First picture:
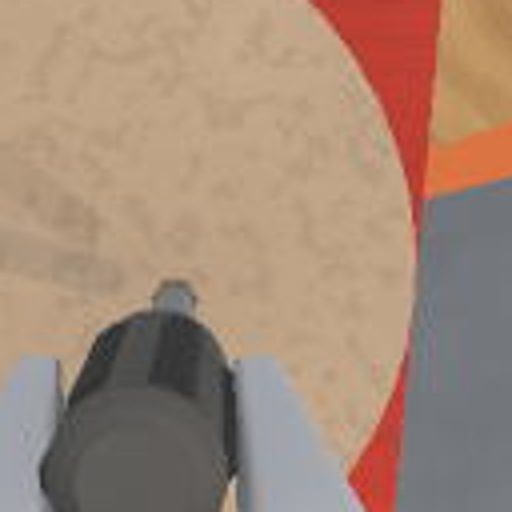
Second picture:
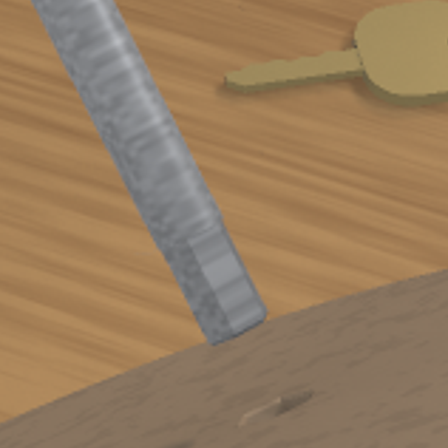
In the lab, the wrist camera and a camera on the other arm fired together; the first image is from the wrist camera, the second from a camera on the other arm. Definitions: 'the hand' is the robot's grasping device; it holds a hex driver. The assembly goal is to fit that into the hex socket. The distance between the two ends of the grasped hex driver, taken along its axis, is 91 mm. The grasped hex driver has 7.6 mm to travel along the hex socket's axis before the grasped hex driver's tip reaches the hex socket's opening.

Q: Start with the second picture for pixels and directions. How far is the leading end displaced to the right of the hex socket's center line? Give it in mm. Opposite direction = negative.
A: -0.3

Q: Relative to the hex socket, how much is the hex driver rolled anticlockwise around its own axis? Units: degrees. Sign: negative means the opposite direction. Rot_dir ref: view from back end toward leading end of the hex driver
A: +2

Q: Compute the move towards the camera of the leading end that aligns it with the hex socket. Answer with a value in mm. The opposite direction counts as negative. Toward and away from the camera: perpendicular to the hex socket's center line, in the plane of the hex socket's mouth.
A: +0.9

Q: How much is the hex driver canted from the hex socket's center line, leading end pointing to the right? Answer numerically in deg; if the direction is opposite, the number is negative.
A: +4

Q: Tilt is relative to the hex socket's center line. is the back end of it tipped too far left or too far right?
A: left
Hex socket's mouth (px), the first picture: (174, 300)
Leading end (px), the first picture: (175, 305)
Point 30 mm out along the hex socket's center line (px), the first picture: (178, 350)
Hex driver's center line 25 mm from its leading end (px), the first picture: (167, 338)
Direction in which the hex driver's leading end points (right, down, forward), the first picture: [0.06, -0.24, 0.97]
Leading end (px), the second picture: (240, 331)
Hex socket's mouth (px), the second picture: (275, 407)
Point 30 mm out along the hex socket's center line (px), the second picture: (150, 104)
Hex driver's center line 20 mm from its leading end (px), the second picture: (141, 136)
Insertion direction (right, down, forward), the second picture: [0.39, 0.92, 0.10]
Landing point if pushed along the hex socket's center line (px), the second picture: (271, 407)
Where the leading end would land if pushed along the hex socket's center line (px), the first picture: (174, 294)
